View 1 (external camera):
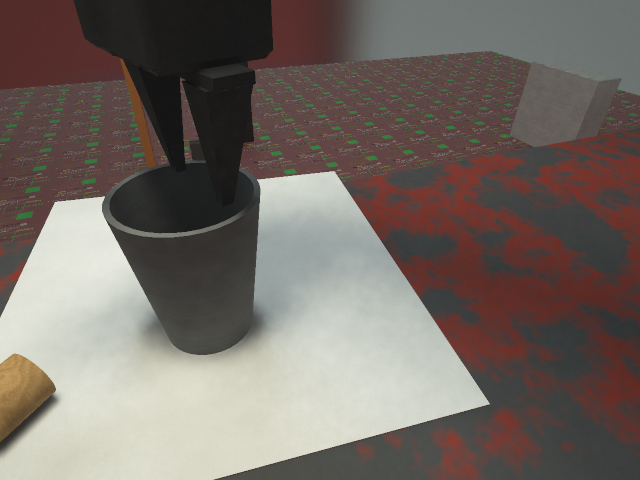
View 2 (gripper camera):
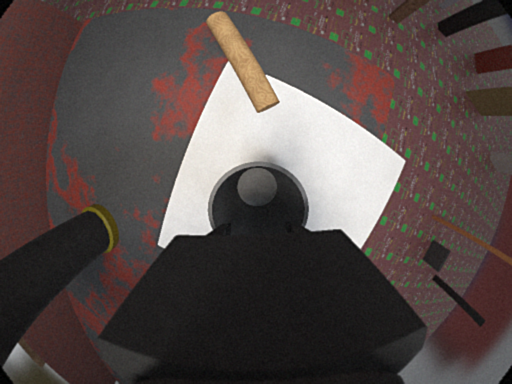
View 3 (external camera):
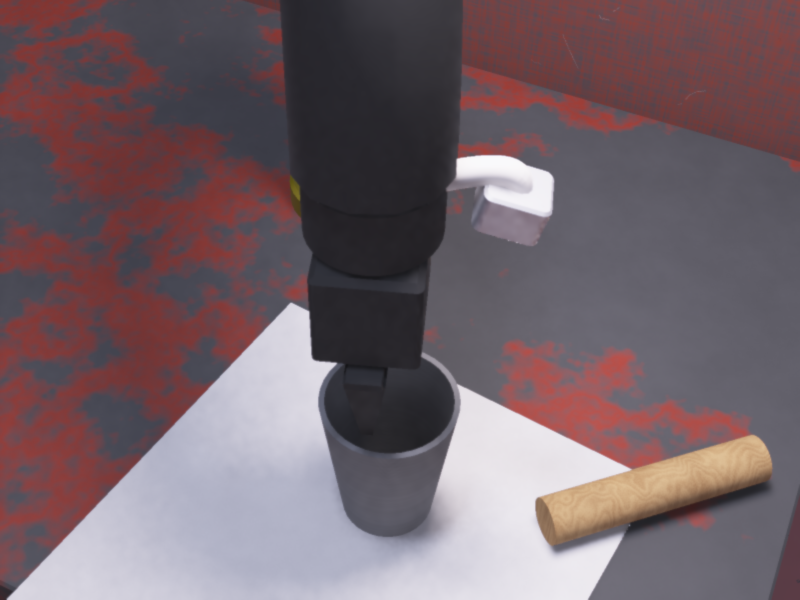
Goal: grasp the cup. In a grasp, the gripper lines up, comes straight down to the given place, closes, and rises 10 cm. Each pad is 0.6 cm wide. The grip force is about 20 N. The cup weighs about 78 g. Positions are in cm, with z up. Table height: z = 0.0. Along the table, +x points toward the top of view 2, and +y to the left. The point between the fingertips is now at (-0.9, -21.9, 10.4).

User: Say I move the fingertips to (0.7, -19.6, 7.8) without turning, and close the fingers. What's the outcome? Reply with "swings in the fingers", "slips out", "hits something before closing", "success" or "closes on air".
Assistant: success
